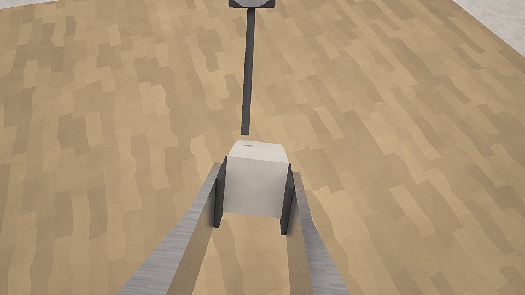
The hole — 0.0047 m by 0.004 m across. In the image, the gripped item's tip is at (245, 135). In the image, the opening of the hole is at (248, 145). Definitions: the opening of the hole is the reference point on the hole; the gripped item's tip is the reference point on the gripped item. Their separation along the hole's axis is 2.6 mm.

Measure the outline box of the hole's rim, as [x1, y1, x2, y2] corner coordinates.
[243, 144, 253, 146]
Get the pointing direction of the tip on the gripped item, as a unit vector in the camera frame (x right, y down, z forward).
[-0.05, 1.00, -0.04]
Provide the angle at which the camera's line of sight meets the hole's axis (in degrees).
77.9 degrees
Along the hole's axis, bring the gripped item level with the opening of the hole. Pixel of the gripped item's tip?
(244, 141)
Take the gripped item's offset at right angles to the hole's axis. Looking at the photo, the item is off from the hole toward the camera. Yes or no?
No
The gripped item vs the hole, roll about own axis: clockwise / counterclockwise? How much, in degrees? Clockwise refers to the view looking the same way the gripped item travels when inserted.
Hard to tell from this view: somewhere between 5.0 degrees clockwise and 44.0 degrees counterclockwise. A closer look or another angle would help.
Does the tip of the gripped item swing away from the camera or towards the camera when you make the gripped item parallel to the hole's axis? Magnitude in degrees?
away, 14.6 degrees
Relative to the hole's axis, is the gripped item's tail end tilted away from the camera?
yes
